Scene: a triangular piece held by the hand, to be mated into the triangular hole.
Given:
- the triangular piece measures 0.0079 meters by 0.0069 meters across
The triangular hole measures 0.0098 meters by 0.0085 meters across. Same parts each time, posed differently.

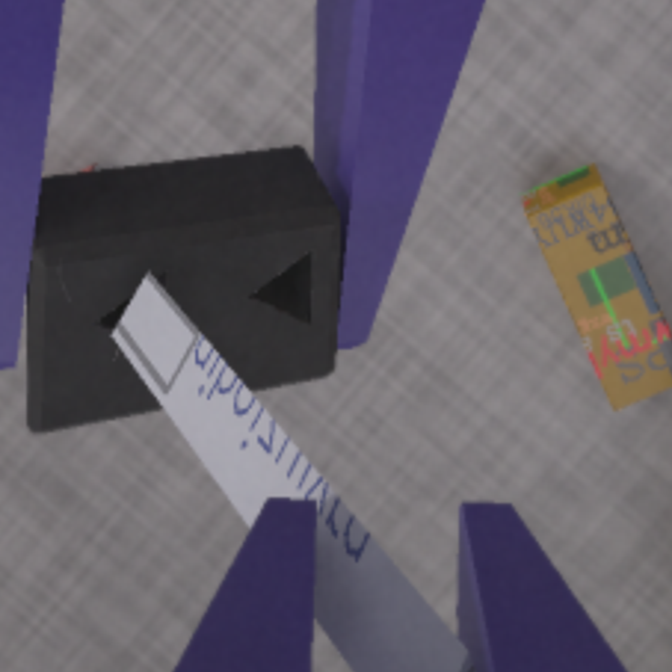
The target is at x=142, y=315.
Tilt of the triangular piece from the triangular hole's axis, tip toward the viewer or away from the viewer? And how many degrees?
4 degrees toward

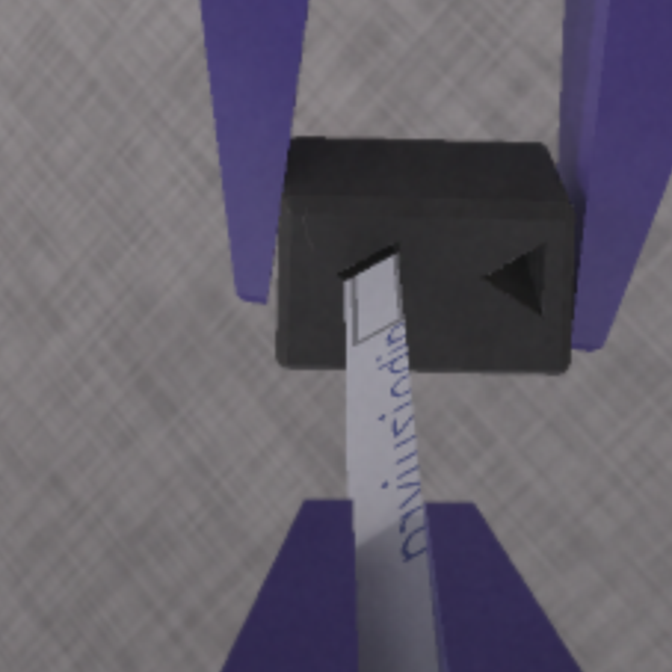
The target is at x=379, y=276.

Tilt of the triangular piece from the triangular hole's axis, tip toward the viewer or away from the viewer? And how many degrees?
0 degrees

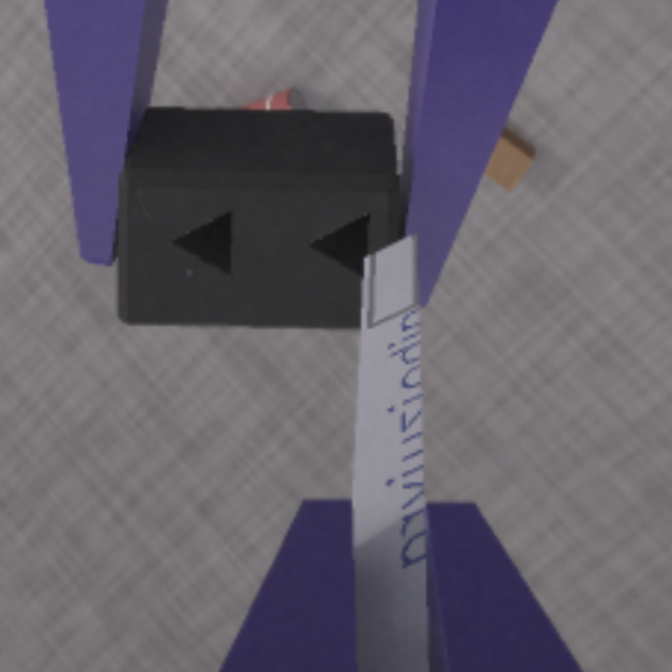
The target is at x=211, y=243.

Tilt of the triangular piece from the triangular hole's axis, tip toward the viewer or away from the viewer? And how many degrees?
0 degrees
